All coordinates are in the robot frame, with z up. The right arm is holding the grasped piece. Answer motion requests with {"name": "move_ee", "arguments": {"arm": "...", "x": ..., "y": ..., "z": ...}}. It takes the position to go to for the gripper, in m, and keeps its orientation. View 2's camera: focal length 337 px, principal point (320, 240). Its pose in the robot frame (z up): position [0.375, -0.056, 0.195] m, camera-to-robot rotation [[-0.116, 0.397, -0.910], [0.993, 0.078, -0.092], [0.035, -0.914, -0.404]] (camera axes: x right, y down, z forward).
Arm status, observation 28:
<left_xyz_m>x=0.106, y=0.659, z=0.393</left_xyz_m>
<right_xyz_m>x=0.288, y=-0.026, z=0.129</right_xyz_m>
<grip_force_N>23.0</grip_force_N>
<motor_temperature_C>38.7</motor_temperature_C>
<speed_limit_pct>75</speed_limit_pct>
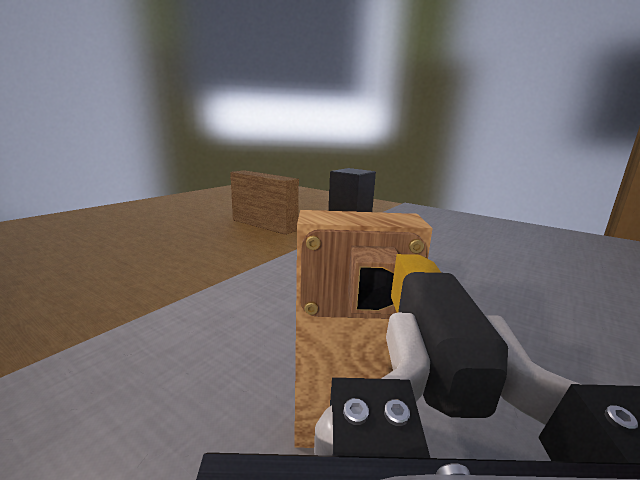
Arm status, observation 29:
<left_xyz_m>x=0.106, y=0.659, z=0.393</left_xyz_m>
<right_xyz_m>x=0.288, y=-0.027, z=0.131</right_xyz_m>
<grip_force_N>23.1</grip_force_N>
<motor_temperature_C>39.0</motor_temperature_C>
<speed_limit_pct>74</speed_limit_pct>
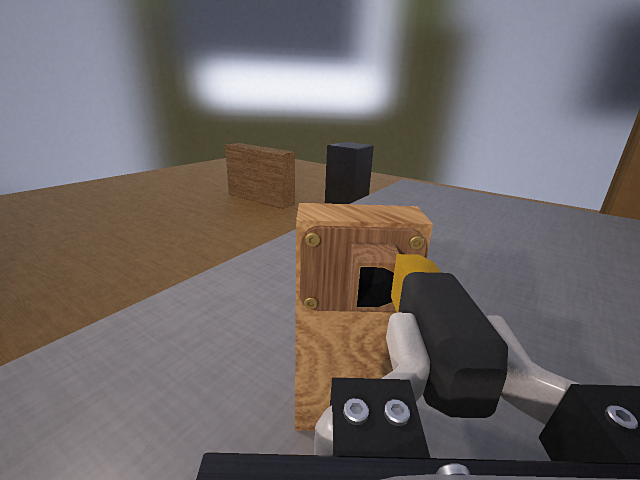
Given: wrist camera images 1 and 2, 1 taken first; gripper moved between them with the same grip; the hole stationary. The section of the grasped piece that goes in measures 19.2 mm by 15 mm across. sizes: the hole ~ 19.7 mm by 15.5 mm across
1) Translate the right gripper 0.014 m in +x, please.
{"name": "move_ee", "arguments": {"arm": "right", "x": 0.302, "y": -0.027, "z": 0.131}}
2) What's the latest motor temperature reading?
39.0 C
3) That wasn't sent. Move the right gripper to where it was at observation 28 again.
{"name": "move_ee", "arguments": {"arm": "right", "x": 0.288, "y": -0.026, "z": 0.129}}
